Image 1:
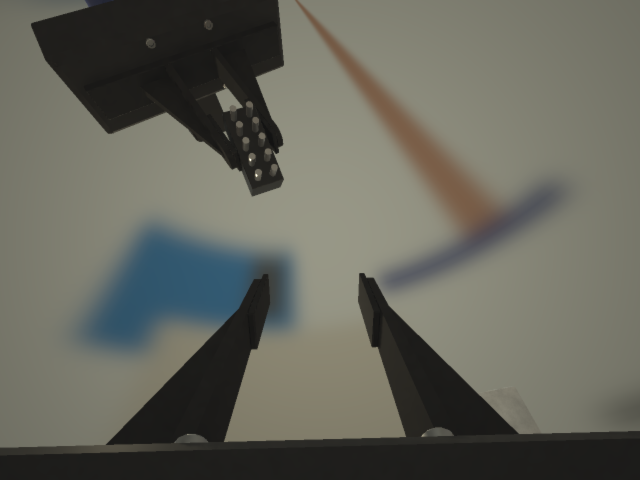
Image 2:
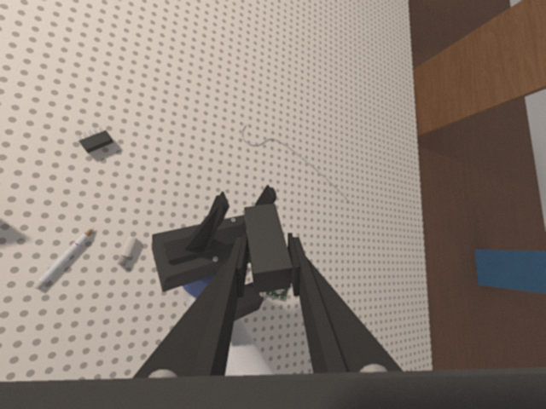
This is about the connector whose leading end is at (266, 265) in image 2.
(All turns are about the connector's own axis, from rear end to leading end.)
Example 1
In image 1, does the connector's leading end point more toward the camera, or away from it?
Toward
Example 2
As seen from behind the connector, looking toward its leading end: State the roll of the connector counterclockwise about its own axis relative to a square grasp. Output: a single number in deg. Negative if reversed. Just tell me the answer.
+9
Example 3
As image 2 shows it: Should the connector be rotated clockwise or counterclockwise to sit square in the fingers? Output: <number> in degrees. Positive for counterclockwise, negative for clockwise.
-9
